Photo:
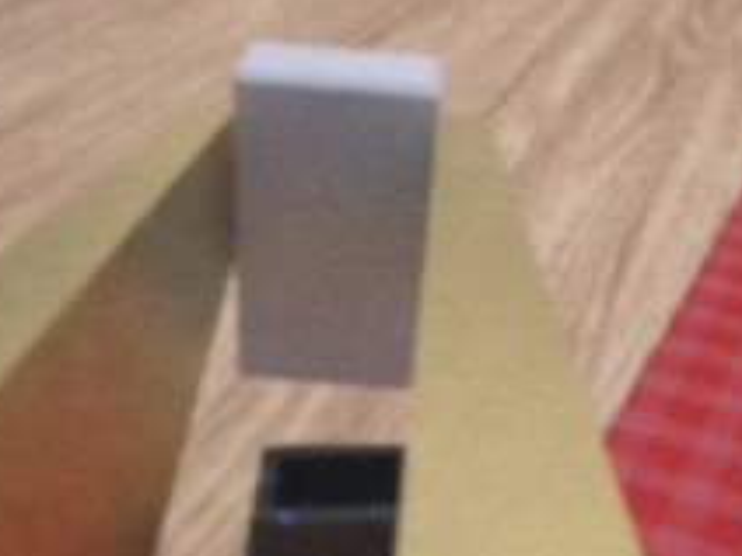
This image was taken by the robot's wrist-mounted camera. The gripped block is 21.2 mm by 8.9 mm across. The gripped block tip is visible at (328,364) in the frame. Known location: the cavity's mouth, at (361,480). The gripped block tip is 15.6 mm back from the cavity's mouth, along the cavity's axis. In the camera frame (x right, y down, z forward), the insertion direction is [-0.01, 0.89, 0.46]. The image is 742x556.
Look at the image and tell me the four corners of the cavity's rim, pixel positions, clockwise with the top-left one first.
(277,455), (447,453), (450,506), (269,508)
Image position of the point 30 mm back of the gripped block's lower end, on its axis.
(337,147)
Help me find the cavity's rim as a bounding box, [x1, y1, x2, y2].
[269, 453, 450, 508]
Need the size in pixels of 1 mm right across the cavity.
8.0
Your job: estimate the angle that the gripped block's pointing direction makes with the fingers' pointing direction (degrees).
86.3 deg
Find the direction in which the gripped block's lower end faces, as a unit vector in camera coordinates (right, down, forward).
[-0.08, 0.85, 0.51]
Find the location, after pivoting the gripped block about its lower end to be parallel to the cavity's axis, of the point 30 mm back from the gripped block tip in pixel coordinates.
(319,139)
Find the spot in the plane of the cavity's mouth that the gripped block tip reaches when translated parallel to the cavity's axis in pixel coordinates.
(333,464)
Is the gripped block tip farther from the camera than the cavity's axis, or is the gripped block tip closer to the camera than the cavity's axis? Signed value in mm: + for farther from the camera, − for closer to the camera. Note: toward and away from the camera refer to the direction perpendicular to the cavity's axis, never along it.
3
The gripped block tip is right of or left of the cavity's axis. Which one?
Left
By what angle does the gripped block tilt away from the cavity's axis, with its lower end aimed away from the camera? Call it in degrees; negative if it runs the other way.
4.1
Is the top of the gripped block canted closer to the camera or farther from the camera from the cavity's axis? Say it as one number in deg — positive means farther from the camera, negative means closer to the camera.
-4.1
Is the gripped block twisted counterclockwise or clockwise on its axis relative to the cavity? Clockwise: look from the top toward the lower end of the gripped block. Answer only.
Clockwise
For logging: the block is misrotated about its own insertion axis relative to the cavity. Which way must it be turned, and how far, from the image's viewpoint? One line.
counterclockwise 3.0 degrees
